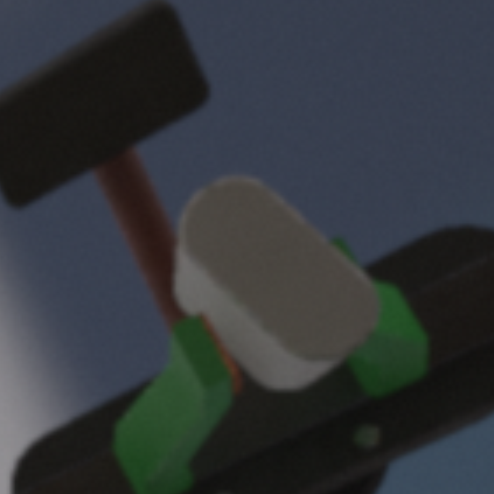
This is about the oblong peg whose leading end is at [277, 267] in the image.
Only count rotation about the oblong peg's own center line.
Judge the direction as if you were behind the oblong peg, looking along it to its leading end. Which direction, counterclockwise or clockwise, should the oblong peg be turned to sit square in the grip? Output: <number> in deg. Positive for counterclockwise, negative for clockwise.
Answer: +16

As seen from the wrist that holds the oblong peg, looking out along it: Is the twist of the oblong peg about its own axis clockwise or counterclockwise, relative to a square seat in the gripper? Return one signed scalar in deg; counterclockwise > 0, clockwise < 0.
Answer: -16
